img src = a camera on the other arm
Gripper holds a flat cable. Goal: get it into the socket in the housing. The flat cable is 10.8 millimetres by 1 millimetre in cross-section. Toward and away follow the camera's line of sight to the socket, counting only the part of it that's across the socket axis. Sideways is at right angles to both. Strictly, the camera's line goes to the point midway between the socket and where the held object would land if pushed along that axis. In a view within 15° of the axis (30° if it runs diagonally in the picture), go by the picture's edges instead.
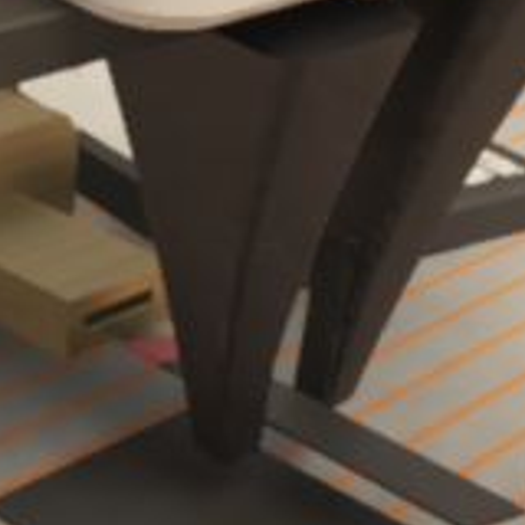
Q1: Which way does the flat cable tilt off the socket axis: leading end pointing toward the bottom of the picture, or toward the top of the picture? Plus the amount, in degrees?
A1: up, 1°

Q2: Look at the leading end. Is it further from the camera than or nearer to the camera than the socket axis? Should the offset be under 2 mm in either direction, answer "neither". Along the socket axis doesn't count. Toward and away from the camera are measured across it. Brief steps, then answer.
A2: Leading end at (135, 329), socket at (119, 309)
Gap along the axis ≈ 1.4 mm
Pushed straight in, it lands at (127, 325)
Its miss has a component of 13.8 px further from the camera
Scale that way ≈ 4.96 px/mm
Offset = 13.8 / 4.96 = 2.8 mm
Answer: further
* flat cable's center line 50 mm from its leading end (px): (462, 503)
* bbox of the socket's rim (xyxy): [85, 289, 152, 330]
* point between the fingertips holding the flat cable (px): (275, 425)
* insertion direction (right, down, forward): [-0.70, -0.25, 0.67]
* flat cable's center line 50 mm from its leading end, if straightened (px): (474, 496)
